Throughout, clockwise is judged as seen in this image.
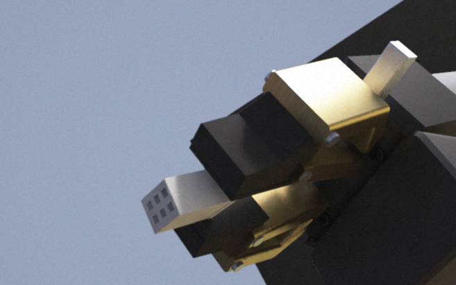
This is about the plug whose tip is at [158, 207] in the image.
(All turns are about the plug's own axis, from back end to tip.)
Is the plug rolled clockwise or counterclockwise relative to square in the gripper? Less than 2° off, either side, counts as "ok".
clockwise

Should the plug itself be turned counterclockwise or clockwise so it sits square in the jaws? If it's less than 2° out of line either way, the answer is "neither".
counterclockwise

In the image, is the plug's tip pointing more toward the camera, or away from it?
toward
